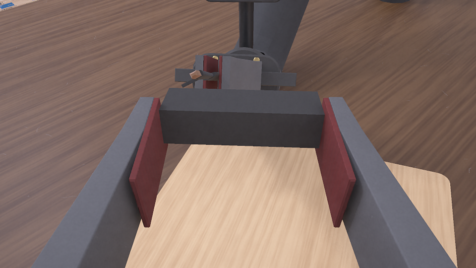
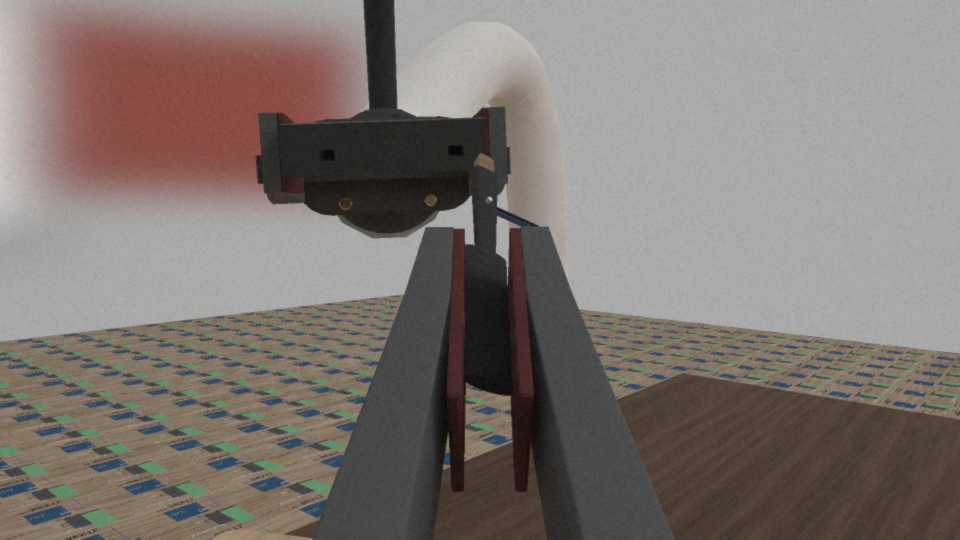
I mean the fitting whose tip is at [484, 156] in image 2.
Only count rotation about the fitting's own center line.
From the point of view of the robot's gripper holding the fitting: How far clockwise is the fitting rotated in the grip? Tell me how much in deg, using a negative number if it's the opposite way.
29

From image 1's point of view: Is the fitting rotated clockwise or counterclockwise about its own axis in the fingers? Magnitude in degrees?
Counterclockwise, 29°

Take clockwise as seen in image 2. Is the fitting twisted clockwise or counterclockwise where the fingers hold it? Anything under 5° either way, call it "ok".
Clockwise
